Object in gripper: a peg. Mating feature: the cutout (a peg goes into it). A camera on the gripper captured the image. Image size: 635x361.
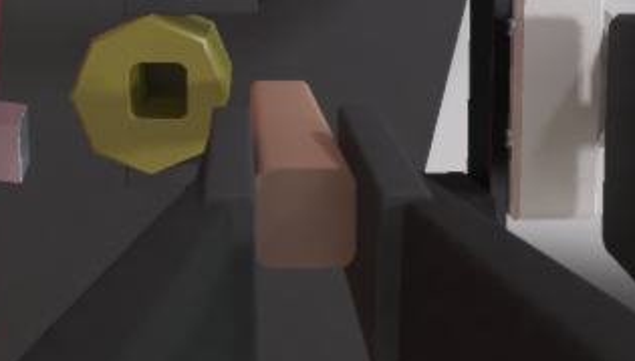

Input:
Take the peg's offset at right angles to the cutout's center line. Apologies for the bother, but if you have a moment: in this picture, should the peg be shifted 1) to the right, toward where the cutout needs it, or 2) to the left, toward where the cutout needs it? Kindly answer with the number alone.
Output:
2
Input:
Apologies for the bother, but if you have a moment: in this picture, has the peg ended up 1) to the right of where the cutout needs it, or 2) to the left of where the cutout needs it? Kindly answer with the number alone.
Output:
1
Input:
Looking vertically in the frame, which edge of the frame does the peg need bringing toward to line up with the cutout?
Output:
The top edge
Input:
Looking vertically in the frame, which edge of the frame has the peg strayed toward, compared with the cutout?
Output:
The bottom edge
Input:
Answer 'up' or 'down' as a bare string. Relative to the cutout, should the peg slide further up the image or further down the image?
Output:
up
